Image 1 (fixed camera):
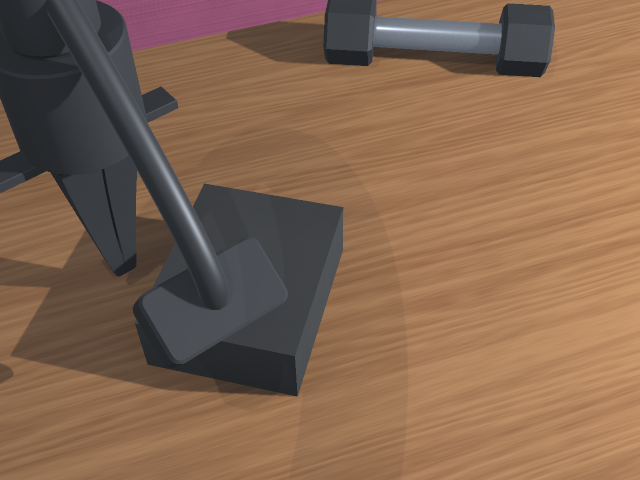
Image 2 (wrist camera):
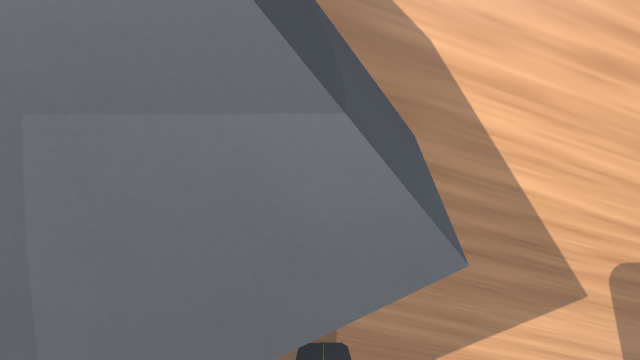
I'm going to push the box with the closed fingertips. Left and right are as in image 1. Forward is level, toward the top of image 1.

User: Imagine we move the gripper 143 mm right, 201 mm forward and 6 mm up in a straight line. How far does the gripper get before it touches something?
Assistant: All the way
